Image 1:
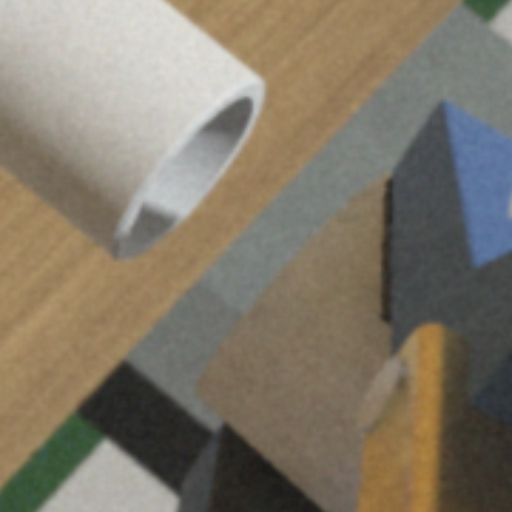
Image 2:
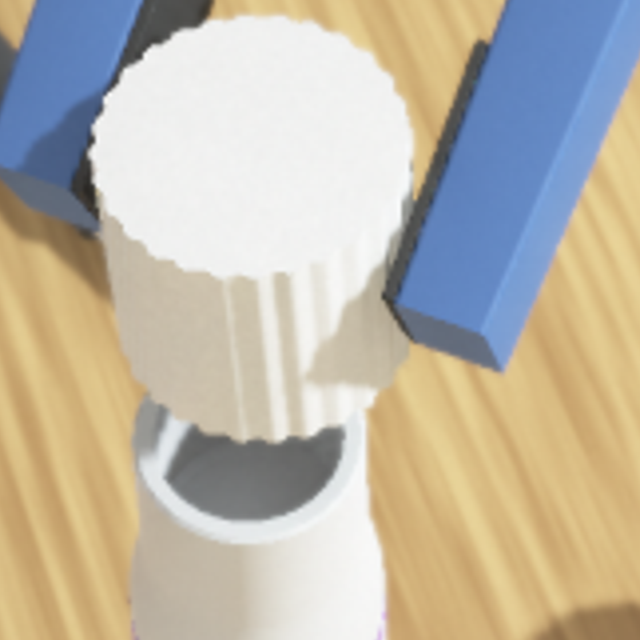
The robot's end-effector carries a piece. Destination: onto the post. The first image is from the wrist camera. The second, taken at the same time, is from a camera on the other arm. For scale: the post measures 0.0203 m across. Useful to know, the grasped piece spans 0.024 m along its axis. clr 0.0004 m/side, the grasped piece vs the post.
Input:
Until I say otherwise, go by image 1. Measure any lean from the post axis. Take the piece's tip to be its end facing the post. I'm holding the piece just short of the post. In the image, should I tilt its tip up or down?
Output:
Down
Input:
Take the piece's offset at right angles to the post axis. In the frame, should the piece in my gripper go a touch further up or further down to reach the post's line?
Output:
up
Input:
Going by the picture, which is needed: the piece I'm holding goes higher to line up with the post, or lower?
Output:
higher
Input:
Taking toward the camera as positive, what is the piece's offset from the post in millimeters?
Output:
4.2 mm
